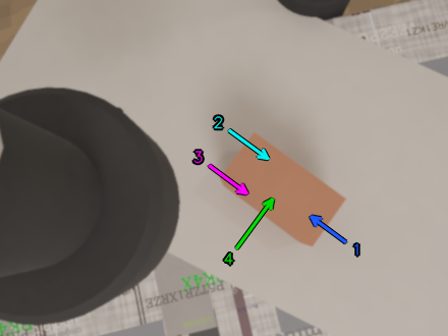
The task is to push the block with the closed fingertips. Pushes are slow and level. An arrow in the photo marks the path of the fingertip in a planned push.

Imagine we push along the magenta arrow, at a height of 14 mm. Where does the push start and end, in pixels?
From [209, 165] to [246, 193]

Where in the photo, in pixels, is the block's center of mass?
[278, 191]

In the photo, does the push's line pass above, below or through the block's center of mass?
Below it

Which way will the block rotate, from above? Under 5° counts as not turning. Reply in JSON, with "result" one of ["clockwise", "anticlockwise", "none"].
{"result": "anticlockwise"}
